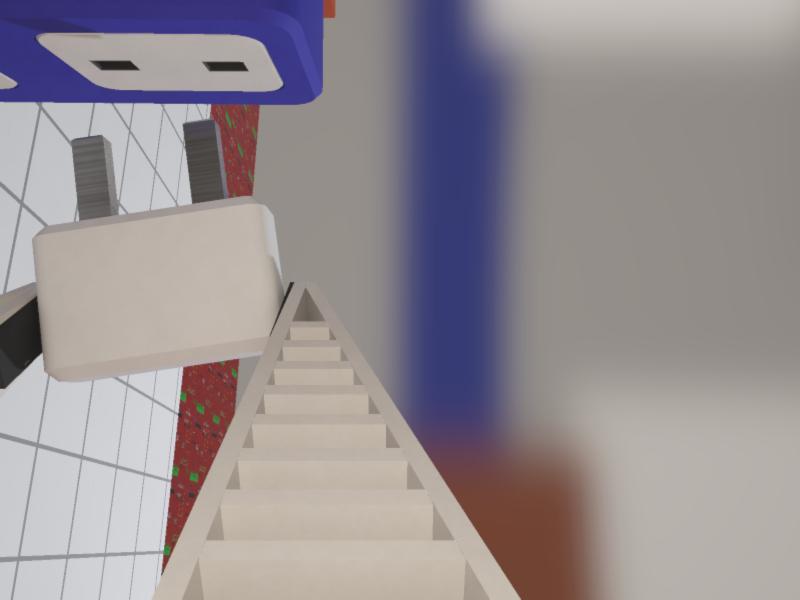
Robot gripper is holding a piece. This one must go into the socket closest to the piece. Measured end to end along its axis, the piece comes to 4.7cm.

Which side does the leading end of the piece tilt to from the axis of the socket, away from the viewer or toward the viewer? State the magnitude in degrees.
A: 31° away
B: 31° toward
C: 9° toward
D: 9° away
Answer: D

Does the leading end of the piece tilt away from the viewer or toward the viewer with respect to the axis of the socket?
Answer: away

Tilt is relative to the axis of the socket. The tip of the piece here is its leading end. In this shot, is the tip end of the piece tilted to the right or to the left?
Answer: It's tilted to the left.

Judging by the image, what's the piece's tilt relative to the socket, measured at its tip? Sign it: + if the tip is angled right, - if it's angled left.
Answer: -7°

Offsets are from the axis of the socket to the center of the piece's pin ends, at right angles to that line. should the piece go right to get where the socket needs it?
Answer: yes

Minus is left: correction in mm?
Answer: 4 mm

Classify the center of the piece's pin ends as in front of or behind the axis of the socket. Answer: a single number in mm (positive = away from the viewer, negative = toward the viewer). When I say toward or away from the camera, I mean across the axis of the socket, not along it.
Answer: 2

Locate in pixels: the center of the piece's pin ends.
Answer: [146, 131]

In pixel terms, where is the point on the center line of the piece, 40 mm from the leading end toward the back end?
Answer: [168, 329]

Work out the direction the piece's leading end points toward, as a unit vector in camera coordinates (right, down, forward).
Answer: [-0.15, -0.98, 0.12]

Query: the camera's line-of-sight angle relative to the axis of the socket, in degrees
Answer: 72°

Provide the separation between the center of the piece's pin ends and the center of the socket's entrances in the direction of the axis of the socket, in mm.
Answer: 13 mm

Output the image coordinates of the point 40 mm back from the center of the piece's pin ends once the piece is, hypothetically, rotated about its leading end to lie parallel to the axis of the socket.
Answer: [143, 332]

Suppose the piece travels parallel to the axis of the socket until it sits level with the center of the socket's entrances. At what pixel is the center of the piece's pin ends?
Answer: [146, 65]
